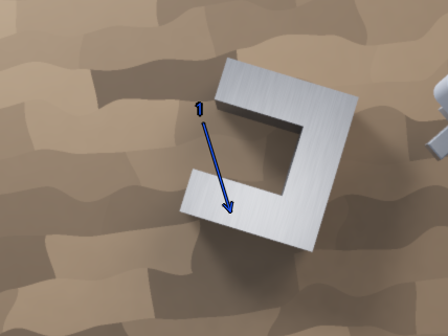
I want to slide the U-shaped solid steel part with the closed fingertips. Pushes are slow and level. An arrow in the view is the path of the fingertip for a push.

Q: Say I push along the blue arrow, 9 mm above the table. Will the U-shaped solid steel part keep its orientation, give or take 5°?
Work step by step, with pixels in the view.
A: The push goes from (203, 123) to (230, 211).
In the view, it goes mostly down.
The center of mass is at (277, 159).
The push's line passes left of the center of mass.
Pushing down, left of the center of mass, turns it counterclockwise.
Answer: No
